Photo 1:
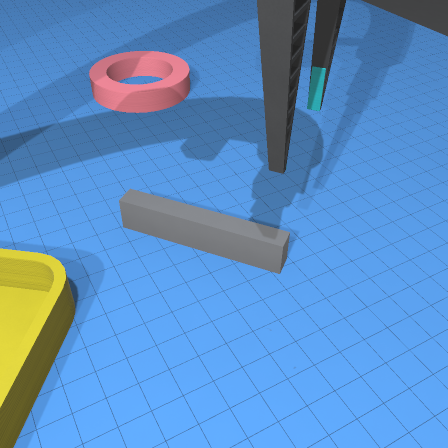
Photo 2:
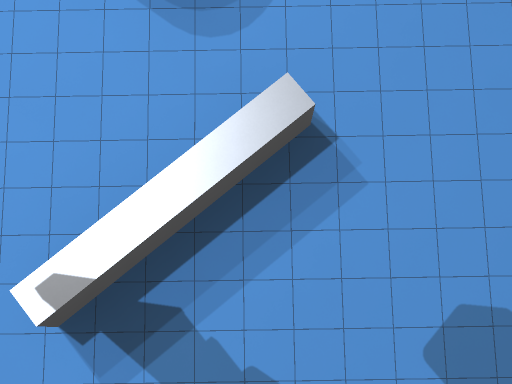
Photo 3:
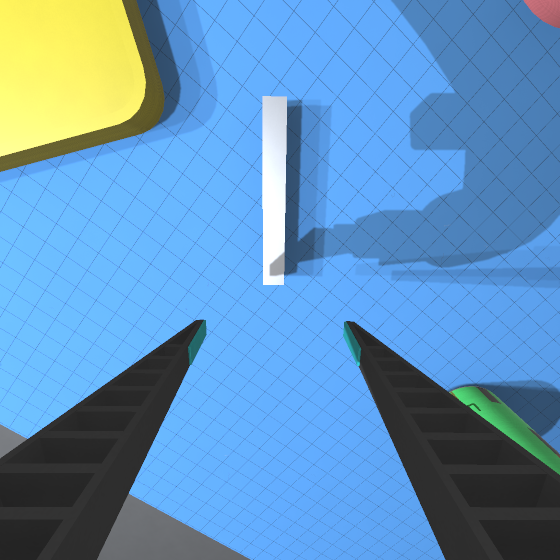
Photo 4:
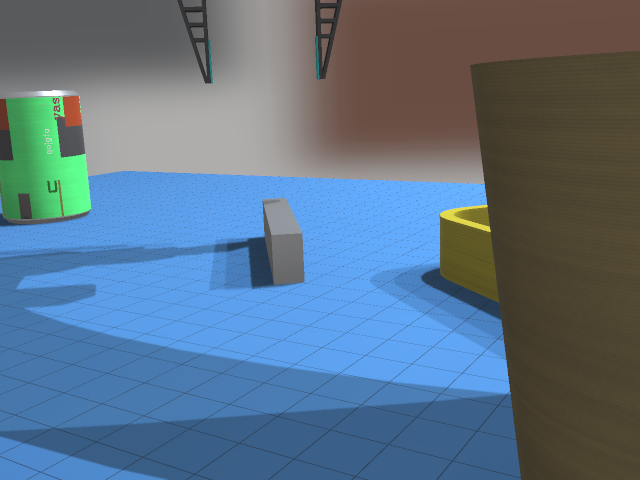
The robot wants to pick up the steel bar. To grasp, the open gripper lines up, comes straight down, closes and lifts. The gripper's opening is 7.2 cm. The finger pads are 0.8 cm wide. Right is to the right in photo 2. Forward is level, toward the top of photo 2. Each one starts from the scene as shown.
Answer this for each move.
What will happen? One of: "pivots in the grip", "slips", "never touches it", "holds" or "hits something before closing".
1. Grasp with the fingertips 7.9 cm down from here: never touches it
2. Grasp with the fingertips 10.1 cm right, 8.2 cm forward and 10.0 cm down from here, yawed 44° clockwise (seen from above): slips
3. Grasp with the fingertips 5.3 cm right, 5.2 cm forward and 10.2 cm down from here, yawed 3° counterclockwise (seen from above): holds
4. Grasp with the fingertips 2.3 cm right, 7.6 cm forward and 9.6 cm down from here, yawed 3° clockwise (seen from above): hits something before closing
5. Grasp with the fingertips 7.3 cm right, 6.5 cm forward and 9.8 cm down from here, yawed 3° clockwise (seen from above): holds
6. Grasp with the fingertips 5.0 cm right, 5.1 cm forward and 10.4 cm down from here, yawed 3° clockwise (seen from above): holds
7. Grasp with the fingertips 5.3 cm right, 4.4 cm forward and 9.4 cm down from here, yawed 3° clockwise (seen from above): holds
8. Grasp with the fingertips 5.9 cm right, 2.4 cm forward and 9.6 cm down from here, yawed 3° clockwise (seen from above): holds
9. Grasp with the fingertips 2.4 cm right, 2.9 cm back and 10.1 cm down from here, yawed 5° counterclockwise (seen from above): hits something before closing
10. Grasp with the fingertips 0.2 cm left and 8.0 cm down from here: never touches it
